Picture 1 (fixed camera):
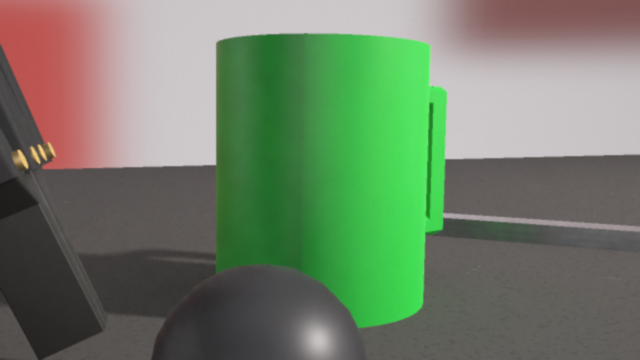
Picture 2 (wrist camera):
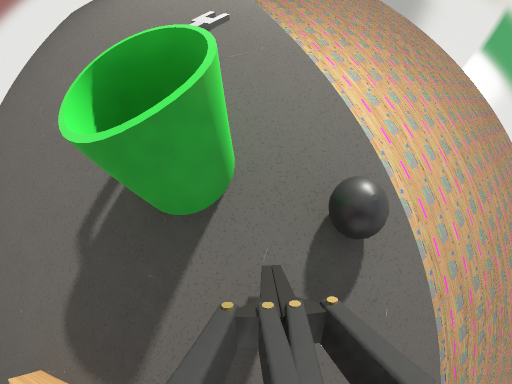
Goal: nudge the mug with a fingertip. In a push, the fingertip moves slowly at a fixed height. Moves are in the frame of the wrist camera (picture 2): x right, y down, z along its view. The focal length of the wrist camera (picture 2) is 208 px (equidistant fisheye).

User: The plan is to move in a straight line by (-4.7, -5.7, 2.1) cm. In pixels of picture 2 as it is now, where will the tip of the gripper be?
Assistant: (199, 184)

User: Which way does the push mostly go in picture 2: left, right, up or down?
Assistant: up

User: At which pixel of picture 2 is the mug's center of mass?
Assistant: (163, 129)

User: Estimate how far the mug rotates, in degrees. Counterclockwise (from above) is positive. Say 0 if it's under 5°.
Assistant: 0

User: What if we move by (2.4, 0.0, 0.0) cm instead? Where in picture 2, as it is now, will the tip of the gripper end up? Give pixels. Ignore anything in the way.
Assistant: (310, 276)

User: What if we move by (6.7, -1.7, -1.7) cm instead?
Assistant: (388, 251)

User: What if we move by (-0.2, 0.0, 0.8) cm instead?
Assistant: (267, 272)

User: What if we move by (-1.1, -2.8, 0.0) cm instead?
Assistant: (252, 232)

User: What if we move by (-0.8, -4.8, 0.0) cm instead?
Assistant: (257, 198)
